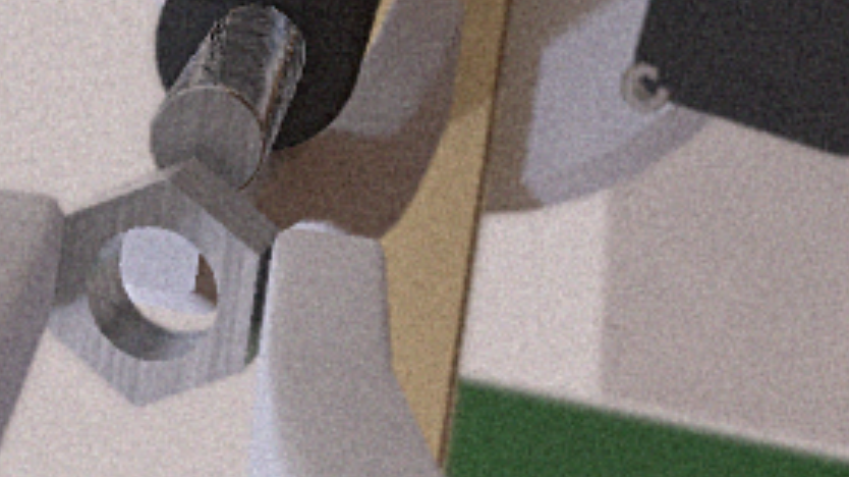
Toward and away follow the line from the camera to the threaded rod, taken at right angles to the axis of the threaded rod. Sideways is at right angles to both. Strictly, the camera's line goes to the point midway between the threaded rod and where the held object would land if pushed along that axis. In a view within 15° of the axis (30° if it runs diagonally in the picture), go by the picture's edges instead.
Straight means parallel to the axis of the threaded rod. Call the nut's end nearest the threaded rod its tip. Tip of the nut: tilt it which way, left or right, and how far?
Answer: 8° to the left

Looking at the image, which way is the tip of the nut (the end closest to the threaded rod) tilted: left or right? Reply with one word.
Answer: right

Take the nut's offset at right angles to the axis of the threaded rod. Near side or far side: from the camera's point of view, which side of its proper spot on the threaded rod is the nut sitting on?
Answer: Far side

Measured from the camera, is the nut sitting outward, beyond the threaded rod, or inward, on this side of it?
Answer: Outward

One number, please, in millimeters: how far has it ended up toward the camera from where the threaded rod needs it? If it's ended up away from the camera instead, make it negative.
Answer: -5.6 mm
